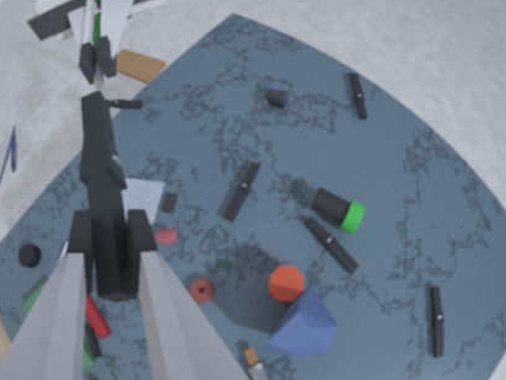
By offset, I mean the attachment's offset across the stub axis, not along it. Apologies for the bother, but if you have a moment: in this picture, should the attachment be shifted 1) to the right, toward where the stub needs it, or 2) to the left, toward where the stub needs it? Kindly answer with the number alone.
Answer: 1

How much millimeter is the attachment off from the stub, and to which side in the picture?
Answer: 1.5 mm to the left

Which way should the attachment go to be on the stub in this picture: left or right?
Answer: right

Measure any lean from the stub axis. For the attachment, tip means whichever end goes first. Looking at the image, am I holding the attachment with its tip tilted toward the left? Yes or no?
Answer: Yes

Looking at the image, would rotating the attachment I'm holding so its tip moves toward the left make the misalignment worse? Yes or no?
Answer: Yes

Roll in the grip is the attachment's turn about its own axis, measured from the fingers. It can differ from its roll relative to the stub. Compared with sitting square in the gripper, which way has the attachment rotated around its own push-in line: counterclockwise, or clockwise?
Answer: It has rotated counterclockwise, by 25 degrees.

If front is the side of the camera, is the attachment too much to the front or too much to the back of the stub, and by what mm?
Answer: Too much to the front, 8.2 mm.

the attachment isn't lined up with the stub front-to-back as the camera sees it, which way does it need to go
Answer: back, away from the camera
